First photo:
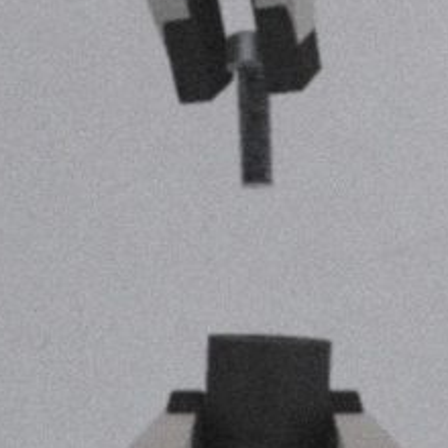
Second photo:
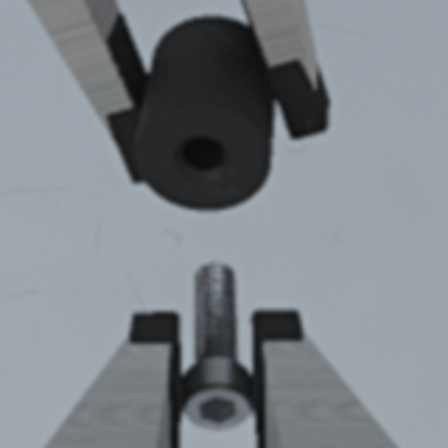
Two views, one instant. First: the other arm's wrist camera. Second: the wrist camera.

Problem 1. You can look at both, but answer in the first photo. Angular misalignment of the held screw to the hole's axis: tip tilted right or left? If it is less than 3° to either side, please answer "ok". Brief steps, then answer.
Tip at x=257, y=187
20 mm back along its center line: x=252, y=66
If it were straight, that would be at x=262, y=66
The difference has a component of 9.9 px left
At about 5.98 px/mm, that's 9.9 / 5.98 = 1.7 mm
Its tail end leans asin(1.7 / 20) = 5° that way, so its tip points right
Final answer: Right
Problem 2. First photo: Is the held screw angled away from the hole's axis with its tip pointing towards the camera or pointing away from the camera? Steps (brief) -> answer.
If it were straight, the held screw would be seen about 95° from end-on
It's seen about 97° from end-on
Its tail end leans 97 - 95 = 2° away from the camera, so its tip points towards the camera
Final answer: Towards
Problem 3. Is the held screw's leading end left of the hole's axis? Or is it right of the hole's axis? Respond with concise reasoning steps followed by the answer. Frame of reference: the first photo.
Tip at x=257, y=187, hole at x=269, y=338
Gap along the axis ≈ 25.2 mm
Pushed straight in, it lands at x=250, y=336
Its miss has a component of 19.8 px left
Scale that way ≈ 5.85 px/mm
Offset = 19.8 / 5.85 = 3.4 mm
Final answer: Left
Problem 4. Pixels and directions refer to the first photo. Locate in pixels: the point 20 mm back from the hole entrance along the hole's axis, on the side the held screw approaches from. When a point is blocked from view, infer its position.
x=275, y=219
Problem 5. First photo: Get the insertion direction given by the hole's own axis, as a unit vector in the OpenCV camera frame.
[-0.05, 0.99, 0.11]
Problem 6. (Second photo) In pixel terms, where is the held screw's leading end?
x=215, y=275
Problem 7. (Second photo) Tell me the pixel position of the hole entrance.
x=202, y=159
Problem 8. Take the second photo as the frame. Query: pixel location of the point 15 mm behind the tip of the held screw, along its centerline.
x=216, y=353
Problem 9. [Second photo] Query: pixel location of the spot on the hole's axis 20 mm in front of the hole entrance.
x=191, y=247
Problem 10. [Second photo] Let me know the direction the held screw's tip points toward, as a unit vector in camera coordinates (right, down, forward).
[0.00, -0.71, 0.71]
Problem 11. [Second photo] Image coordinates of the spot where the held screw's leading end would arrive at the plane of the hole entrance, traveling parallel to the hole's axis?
x=227, y=163
